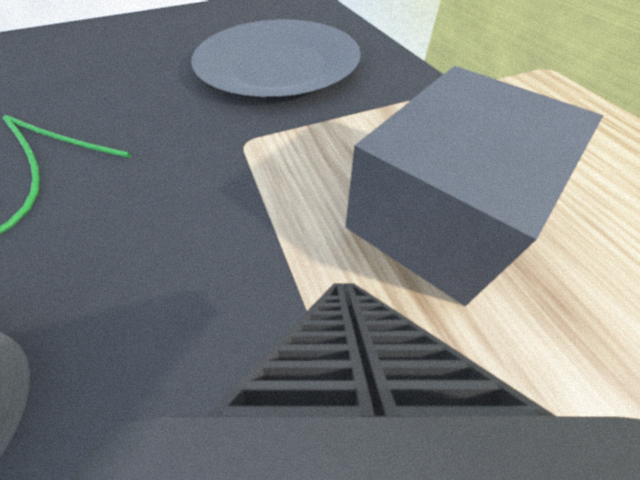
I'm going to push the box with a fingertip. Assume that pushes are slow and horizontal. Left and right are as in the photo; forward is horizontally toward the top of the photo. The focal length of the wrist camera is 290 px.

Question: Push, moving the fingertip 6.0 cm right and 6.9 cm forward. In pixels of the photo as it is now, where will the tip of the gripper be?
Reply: (442, 186)

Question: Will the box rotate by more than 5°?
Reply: No

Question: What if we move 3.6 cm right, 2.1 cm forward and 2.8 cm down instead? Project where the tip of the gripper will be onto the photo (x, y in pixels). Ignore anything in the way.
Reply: (402, 282)

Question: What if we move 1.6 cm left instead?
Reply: (307, 298)

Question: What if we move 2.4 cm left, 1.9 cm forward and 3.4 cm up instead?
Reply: (284, 214)

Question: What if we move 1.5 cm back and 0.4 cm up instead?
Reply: (345, 327)

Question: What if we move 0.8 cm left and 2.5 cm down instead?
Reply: (324, 318)

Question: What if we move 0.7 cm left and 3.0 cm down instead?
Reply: (327, 321)

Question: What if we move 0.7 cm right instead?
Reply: (360, 297)
